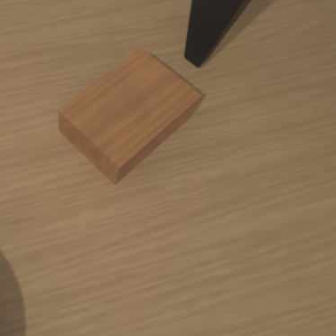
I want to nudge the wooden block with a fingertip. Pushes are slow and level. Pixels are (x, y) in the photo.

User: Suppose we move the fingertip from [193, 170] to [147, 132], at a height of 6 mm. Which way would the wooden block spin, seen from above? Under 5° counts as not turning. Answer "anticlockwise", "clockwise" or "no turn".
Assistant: no turn
